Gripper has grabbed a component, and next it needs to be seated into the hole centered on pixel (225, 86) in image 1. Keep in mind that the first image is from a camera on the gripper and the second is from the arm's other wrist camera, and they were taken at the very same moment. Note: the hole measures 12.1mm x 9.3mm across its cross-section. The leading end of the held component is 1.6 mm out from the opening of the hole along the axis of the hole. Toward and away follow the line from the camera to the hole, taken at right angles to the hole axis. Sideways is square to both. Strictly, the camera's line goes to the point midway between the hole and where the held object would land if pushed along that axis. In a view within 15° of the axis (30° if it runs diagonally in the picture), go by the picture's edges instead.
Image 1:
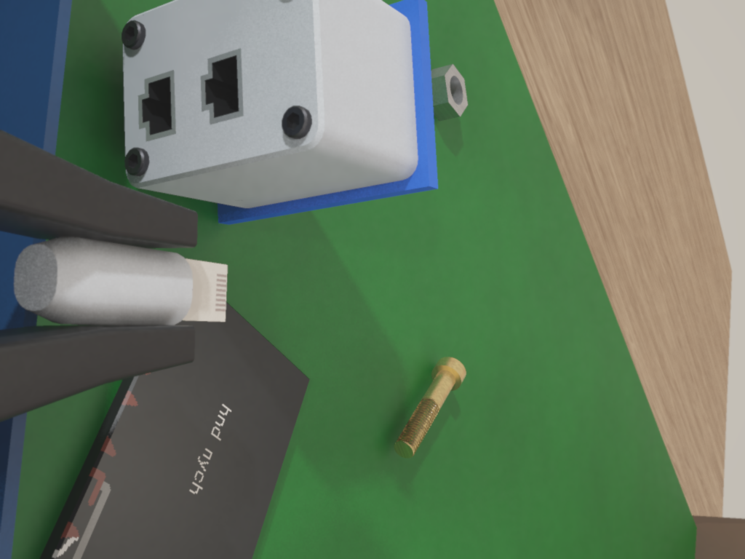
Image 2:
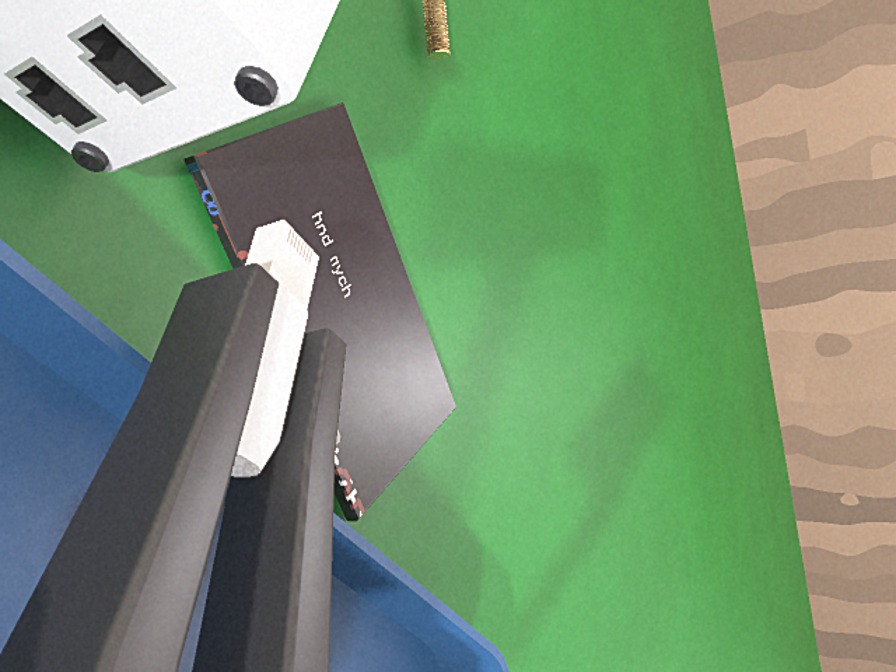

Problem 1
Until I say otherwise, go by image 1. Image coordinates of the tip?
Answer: (213, 293)

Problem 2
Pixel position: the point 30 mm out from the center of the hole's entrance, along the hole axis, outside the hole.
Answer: (109, 43)

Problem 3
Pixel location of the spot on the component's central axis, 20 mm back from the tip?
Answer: (151, 287)

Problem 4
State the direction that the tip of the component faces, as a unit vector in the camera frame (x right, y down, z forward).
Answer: [0.38, 0.07, 0.92]

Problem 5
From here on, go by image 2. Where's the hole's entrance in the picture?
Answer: (122, 62)

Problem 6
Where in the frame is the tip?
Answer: (288, 242)

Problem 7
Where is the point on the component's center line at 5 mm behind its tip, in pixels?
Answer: (283, 261)

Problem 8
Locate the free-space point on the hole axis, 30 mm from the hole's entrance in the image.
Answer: (28, 212)

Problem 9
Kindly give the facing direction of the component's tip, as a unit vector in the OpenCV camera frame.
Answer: [0.08, -0.82, 0.56]

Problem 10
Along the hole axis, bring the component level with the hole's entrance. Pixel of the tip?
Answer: (291, 235)

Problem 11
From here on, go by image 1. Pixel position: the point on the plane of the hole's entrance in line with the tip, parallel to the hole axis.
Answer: (218, 293)

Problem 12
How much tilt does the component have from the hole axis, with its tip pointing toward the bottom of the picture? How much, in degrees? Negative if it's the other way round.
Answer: +3

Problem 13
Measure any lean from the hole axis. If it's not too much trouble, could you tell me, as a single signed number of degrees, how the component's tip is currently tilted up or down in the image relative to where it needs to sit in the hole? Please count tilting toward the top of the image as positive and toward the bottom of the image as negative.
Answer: -3°

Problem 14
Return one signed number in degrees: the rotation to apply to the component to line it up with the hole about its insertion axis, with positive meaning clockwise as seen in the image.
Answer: -5

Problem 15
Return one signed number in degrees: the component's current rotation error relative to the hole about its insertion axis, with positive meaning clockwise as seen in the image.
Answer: 5

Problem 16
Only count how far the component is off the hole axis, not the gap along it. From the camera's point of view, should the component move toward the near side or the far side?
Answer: Toward the far side.

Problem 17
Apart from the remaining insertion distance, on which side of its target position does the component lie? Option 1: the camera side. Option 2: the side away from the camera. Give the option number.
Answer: 1

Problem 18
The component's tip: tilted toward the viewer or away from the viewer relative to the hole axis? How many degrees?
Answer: 9° away

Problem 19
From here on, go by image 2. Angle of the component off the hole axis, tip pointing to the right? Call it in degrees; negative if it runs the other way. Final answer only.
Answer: -4
